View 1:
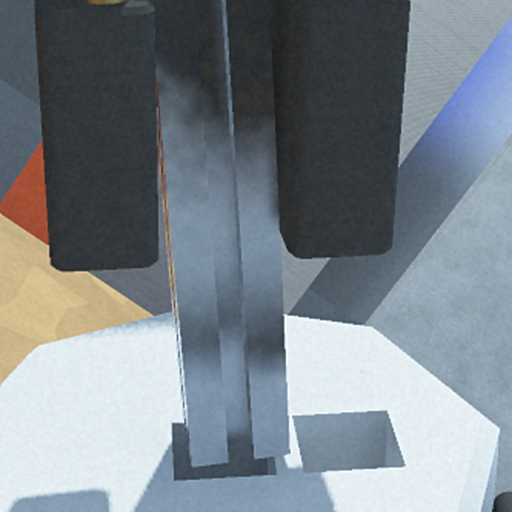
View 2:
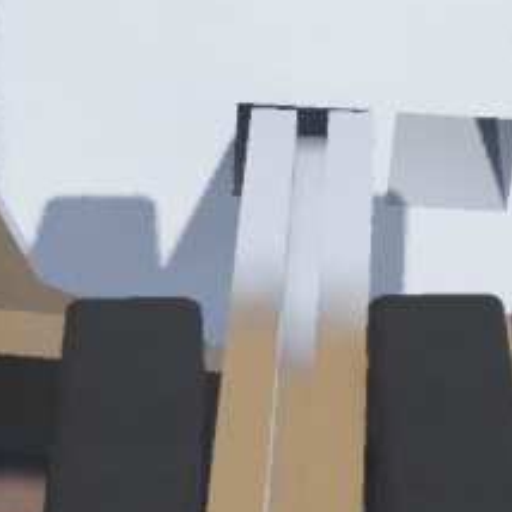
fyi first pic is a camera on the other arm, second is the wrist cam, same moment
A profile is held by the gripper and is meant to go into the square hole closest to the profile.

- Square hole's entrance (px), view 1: [222, 447]
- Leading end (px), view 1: [234, 432]
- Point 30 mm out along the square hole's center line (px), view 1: [213, 182]
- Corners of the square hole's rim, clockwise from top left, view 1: [171, 422], [267, 417], [277, 474], [173, 480]
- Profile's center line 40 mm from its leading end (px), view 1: [208, 65]
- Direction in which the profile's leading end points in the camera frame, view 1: [0.07, 0.89, 0.45]
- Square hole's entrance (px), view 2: [296, 153]
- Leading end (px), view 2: [313, 156]
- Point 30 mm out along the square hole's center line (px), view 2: [289, 435]
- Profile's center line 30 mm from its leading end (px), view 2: [293, 444]
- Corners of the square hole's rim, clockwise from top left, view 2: [237, 102], [363, 109], [353, 203], [232, 196]
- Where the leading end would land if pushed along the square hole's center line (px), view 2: [313, 146]
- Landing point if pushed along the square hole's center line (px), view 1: [234, 442]
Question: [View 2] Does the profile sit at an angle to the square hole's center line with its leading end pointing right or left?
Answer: Right
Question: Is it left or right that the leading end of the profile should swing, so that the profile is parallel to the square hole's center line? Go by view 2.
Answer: Left
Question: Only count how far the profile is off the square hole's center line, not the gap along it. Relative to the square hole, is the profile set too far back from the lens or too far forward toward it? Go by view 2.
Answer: Too far forward toward the lens, 0.8 mm.
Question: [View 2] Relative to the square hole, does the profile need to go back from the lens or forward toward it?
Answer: Back from the lens, 0.8 mm.
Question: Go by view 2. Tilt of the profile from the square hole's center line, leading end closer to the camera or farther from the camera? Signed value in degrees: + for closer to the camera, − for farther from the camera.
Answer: 1
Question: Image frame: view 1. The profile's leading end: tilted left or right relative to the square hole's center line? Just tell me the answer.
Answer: Right
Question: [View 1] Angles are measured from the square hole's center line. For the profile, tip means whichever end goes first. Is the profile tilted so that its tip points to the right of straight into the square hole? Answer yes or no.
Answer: yes
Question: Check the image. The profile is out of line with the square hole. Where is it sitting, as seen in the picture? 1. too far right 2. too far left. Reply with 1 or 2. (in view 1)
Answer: 1
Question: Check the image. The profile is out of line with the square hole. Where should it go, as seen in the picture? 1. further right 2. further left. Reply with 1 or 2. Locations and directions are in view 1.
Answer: 2
